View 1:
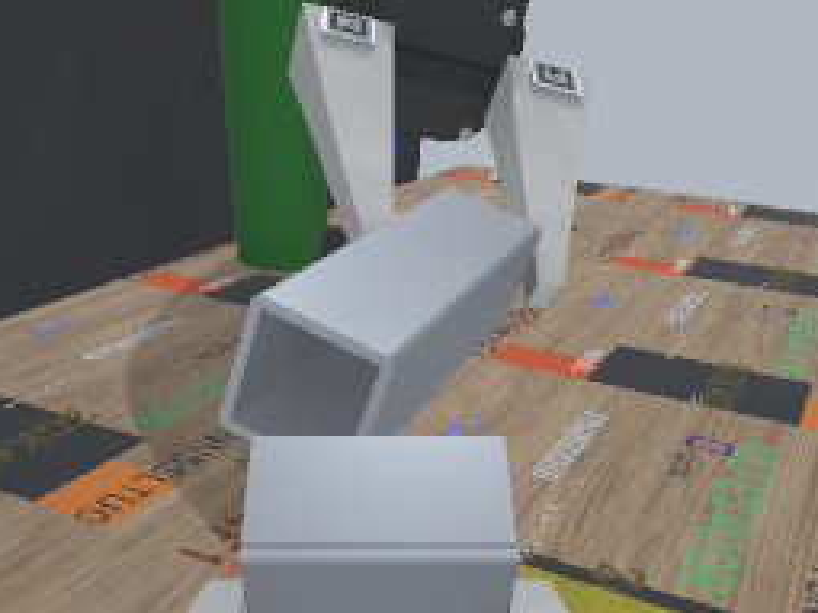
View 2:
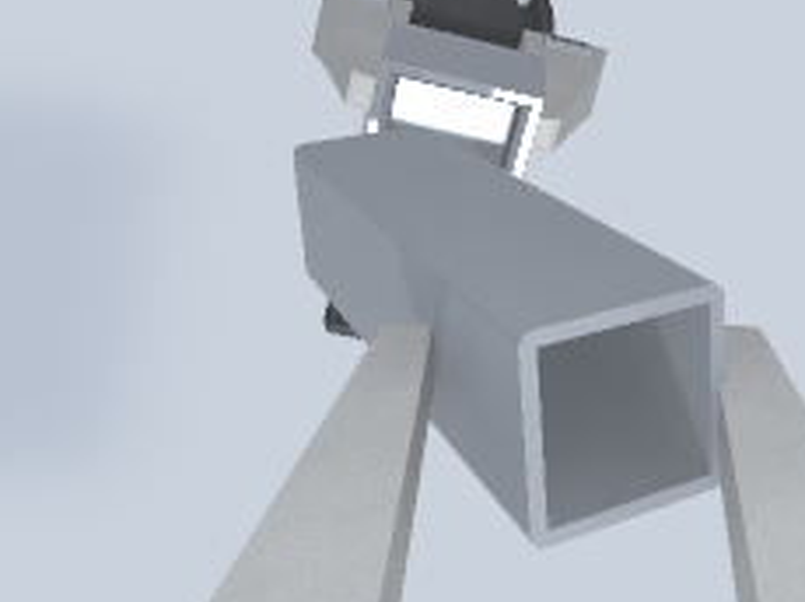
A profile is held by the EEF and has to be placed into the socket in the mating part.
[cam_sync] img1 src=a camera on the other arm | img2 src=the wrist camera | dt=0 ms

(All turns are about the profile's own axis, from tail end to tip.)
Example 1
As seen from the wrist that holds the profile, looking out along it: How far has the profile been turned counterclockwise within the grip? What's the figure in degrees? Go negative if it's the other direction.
4
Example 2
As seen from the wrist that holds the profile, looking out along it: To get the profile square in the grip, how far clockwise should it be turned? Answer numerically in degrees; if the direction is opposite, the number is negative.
4
